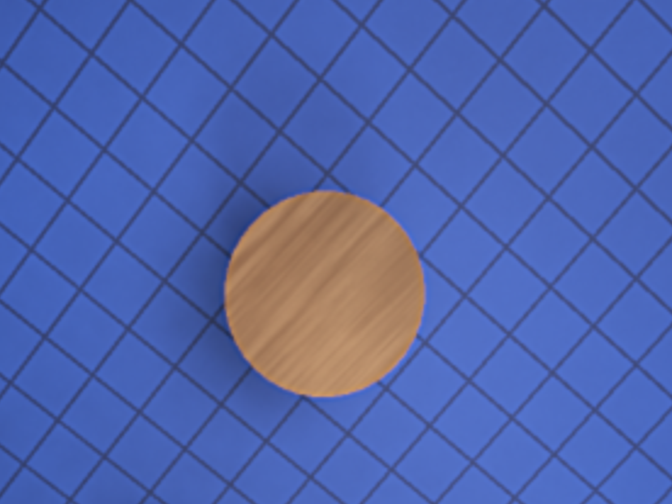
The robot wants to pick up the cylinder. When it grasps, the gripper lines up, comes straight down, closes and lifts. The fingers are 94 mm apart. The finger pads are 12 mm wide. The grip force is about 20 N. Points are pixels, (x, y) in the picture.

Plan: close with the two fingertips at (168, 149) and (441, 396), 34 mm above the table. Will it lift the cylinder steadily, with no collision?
Yes.
